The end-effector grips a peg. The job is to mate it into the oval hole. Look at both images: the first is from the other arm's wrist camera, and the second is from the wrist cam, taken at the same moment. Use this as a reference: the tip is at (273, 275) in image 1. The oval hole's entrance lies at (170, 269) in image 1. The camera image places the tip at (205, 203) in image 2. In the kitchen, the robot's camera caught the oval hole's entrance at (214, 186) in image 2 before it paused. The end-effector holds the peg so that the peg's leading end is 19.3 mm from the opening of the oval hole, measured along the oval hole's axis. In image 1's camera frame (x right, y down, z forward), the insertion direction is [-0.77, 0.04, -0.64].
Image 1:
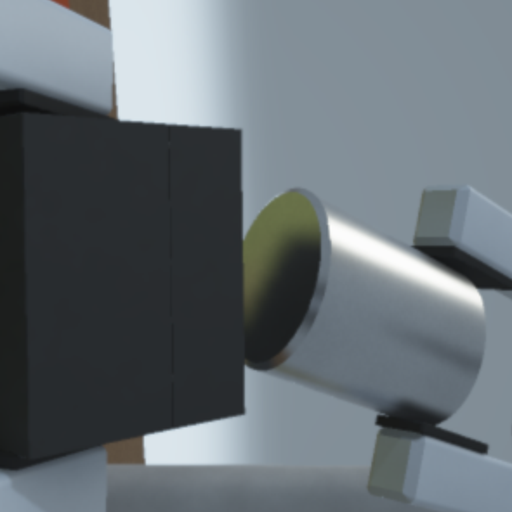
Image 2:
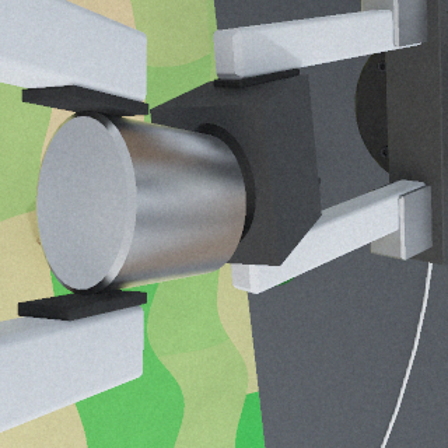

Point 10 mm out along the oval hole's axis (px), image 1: (211, 267)
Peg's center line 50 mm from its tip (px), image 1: (422, 342)
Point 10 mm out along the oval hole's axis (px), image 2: (199, 198)
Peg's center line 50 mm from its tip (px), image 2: (98, 202)
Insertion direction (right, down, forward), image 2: [0.46, -0.28, 0.84]
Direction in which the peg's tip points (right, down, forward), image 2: [0.48, 0.04, 0.88]
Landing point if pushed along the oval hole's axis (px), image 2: (234, 180)
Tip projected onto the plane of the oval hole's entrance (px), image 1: (196, 281)

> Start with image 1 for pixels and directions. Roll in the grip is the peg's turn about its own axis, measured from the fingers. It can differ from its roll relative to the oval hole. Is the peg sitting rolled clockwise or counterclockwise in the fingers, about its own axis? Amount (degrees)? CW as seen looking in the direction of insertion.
0°

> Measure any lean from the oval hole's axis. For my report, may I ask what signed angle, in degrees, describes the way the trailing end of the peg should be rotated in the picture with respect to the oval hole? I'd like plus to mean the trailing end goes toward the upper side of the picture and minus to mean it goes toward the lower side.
+19°

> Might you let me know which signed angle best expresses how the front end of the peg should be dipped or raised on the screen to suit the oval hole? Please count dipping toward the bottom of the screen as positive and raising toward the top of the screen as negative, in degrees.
+19°

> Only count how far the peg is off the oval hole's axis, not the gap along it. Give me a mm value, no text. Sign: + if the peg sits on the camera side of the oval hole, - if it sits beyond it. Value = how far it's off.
6.0

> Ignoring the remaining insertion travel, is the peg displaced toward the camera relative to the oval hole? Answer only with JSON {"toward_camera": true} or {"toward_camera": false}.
{"toward_camera": true}

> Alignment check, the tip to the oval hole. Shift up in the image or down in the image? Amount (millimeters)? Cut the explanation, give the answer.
Up, 2.2 mm

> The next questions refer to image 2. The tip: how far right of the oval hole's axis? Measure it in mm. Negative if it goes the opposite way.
5.8

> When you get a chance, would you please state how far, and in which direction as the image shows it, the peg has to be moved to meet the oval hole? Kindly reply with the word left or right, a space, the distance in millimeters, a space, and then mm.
left 5.8 mm
